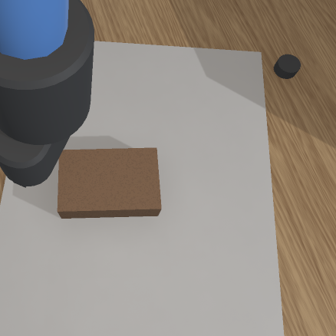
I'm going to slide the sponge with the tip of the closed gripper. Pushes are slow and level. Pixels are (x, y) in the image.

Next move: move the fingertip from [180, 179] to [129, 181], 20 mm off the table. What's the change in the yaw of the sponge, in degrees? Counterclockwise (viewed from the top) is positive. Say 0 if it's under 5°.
0
